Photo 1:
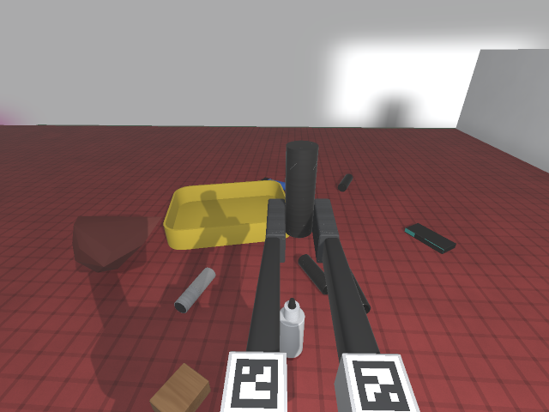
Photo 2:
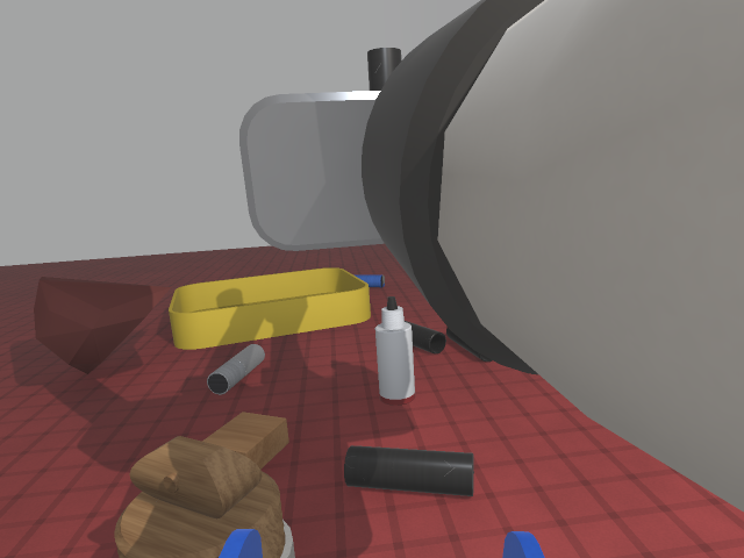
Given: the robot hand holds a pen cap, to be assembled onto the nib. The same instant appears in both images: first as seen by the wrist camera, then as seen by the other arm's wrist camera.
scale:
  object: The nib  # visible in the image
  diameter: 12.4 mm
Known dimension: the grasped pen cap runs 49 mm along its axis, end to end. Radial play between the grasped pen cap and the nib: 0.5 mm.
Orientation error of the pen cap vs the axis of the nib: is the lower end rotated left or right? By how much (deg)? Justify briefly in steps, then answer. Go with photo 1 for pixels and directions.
Lower end at (298, 230)
30 mm back along its center line: (300, 181)
If it were straight, that would be at (300, 181)
The difference has a component of 0.2 px right
At about 1.97 px/mm, that's 0.2 / 1.97 = 0.1 mm
Its back end leans asin(0.1 / 30) = 0° that way
So: 0°
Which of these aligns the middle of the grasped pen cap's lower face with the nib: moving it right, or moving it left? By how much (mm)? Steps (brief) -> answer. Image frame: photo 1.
Lower end at (298, 230), nib at (292, 299)
Gap along the axis ≈ 68.2 mm
Pushed straight on, it lands at (294, 312)
Its miss has a component of 3.1 px right
Scale that way ≈ 1.43 px/mm
Offset = 3.1 / 1.43 = 2.2 mm
So: 2.2 mm left
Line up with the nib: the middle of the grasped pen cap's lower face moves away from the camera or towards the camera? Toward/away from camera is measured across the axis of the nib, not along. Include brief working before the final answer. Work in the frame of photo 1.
Photo 1: lower end at (298, 230), nib at (292, 299)
Photo 2: lower end at (389, 163), nib at (391, 297)
Let g be the gap along the axis, d the offset away from photo 1's camera, and s the offset to the right in photo 1
s ≈ 2.2 mm
In photo 1 it looks 37.2 mm out along the axis: 0.67 g + 0.74 d - 0.01 s = 37.2
In photo 2 it looks 63.7 mm out along the axis: 0.97 g + 0.24 d + 0.02 s = 63.7
Solving: g = 68.5 mm, d = -11.7 mm
So: Away
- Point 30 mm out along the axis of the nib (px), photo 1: (293, 268)
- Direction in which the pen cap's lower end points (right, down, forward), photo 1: [0.00, 0.86, 0.50]
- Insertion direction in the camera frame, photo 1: [0.01, 0.87, 0.49]
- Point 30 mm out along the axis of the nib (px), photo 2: (388, 240)
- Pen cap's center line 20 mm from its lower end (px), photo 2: (387, 118)
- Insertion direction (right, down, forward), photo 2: [0.06, 0.97, 0.22]
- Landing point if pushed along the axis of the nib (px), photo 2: (397, 301)
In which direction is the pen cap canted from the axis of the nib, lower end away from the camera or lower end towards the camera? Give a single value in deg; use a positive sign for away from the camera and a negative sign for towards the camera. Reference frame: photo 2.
1
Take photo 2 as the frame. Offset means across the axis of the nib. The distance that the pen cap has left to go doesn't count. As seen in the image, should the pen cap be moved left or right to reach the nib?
Left
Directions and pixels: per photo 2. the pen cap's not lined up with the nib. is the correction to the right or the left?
to the left
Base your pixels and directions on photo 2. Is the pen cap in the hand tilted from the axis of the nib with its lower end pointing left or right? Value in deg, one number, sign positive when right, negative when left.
0
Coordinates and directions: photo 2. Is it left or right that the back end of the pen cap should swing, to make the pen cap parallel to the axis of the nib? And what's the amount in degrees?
0°
